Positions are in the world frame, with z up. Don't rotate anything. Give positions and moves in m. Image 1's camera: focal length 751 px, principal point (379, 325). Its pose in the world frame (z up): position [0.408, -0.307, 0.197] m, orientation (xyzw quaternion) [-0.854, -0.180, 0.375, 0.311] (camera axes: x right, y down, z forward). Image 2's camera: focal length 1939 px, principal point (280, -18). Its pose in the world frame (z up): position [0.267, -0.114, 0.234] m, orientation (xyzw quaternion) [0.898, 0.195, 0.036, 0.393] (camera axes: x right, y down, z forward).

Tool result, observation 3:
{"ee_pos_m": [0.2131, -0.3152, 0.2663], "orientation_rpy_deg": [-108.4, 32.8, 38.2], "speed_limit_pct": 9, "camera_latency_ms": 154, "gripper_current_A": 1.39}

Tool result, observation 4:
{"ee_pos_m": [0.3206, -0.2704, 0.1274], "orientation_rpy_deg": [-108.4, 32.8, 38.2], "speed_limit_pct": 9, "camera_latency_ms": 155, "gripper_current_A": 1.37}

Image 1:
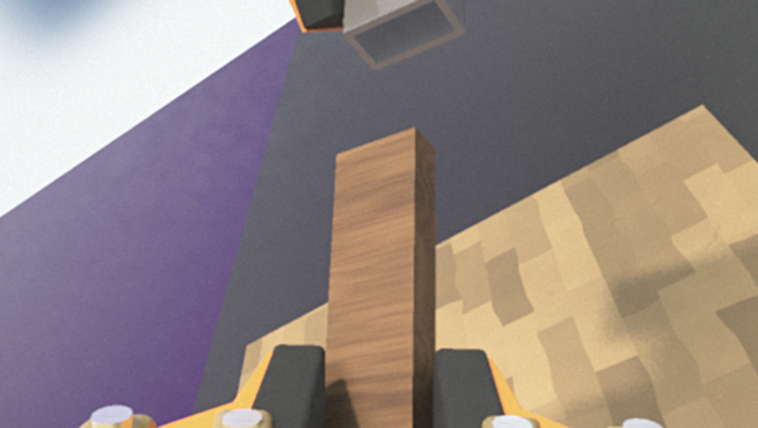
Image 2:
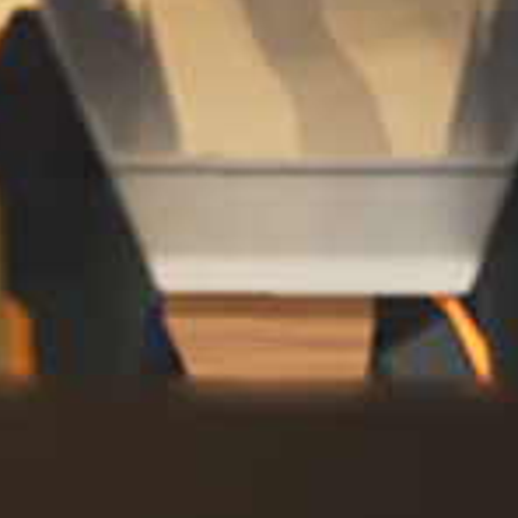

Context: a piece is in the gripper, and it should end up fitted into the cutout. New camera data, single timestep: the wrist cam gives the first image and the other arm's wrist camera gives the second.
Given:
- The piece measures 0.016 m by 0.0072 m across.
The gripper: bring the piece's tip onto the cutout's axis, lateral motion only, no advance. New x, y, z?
[0.3239, -0.2691, 0.1274]
